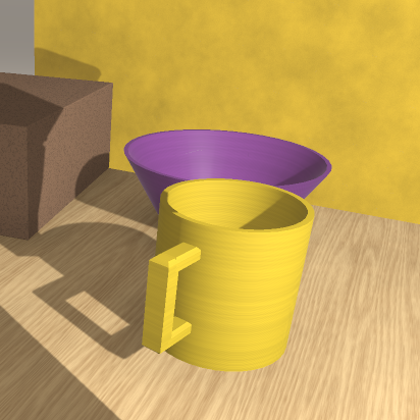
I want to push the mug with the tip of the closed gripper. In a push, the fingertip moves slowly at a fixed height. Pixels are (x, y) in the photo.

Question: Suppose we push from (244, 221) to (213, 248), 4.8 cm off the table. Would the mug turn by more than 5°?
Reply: Yes
